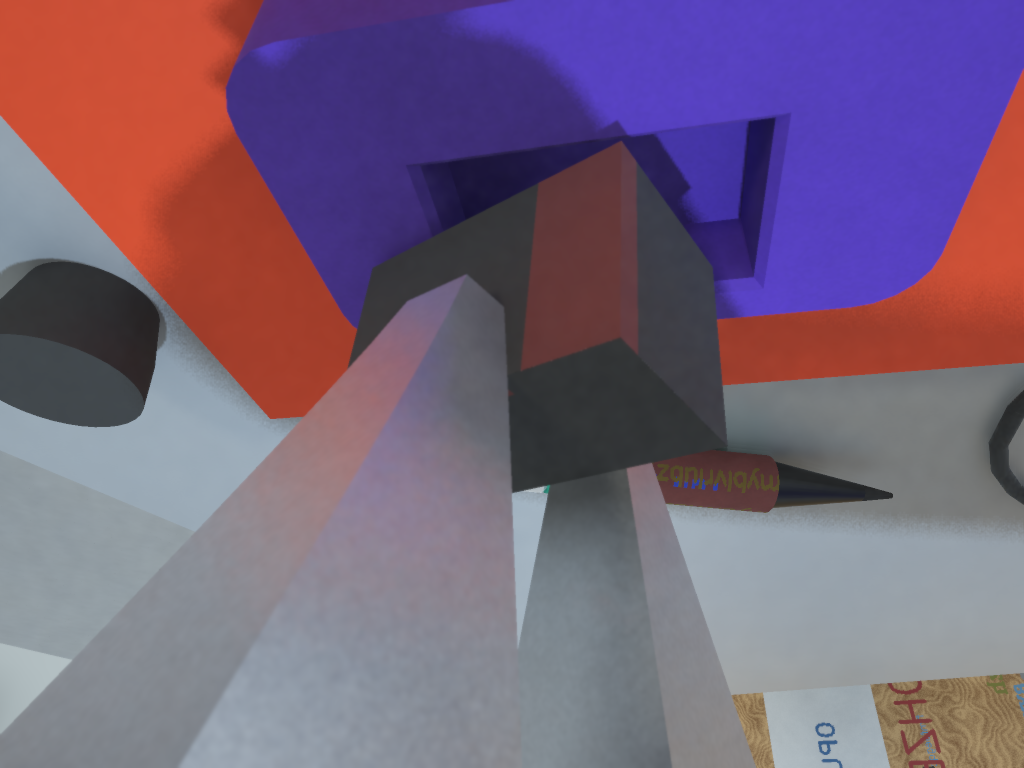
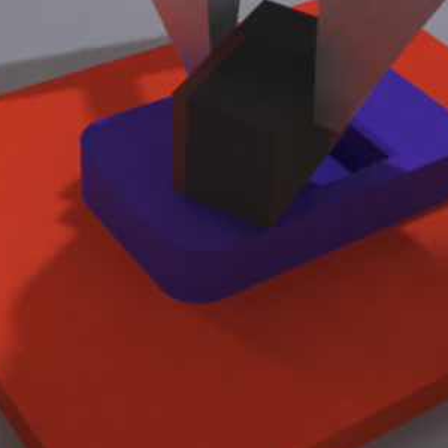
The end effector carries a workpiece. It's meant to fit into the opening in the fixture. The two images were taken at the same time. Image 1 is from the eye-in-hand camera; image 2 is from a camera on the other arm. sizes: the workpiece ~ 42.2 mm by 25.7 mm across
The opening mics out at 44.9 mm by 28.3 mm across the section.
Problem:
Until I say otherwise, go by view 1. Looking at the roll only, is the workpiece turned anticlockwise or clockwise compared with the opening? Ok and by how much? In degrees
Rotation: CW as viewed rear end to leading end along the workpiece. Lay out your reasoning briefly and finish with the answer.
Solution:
Across its leading end, its midline runs from (430, 313) to (671, 209)
Matched to the opening, that would run from (399, 275) to (687, 258)
So it's rolled about 26° anticlockwise
=> Anticlockwise, 26°
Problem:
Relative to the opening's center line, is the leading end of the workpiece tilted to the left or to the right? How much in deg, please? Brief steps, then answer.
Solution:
Leading end at (537, 267)
20 mm back along its center line: (526, 384)
If it were straight, that would be at (535, 380)
The difference has a component of 8.8 px to the left
At about 7.72 px/mm, that's 8.8 / 7.72 = 1.1 mm
Its rear end leans asin(1.1 / 20) = 3° that way, so its leading end points to the right
=> Right, 3°
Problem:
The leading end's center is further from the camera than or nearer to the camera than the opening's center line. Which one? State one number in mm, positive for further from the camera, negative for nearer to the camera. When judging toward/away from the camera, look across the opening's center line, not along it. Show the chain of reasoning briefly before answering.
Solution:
View 1: leading end at (537, 267), opening at (599, 232)
View 2: leading end at (262, 158), opening at (285, 150)
Let g be the gap along the axis, d the offset away from view 1's camera, and s the offset to the right in view 1
s ≈ -9.0 mm
In view 1 it looks 4.2 mm out along the axis: 0.69 g + 0.72 d + 0.05 s = 4.2
In view 2 it looks -2.6 mm out along the axis: 0.81 g - 0.48 d + 0.35 s = -2.6
Solving: g = 2.9 mm, d = 3.7 mm
=> 3.7
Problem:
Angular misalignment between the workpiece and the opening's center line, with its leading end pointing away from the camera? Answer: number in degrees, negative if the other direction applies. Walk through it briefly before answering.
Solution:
Leading end at (537, 267)
20 mm back along its center line: (526, 384)
If it were straight, that would be at (535, 380)
The difference has a component of 3.7 px further from the camera
At about 4.41 px/mm, that's 3.7 / 4.41 = 0.8 mm
Its rear end leans asin(0.8 / 20) = 2° that way, so its leading end points nearer to the camera
=> -2
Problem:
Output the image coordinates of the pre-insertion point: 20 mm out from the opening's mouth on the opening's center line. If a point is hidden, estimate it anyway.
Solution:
(606, 344)
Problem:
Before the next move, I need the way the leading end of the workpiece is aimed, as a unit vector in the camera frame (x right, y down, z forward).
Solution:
[0.09, -0.85, 0.52]
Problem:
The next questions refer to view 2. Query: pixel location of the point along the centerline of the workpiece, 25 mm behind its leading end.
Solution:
(270, 73)
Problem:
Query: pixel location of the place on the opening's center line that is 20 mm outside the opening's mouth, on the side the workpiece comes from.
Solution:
(295, 81)
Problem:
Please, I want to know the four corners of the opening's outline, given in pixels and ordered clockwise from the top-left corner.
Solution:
(178, 147), (321, 96), (392, 153), (245, 211)
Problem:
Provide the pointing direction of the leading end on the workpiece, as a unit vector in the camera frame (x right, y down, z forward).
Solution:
[-0.02, 0.68, 0.74]
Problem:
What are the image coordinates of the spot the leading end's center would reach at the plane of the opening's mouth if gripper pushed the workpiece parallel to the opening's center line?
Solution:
(261, 167)
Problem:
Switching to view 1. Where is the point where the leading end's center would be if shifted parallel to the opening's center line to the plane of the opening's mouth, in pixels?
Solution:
(537, 253)
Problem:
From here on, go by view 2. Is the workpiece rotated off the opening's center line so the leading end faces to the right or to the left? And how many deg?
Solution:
Right, 1°
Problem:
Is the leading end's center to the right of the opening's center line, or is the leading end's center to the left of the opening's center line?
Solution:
Left
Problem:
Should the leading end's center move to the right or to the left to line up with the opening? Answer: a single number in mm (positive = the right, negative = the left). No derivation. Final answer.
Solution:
5.3
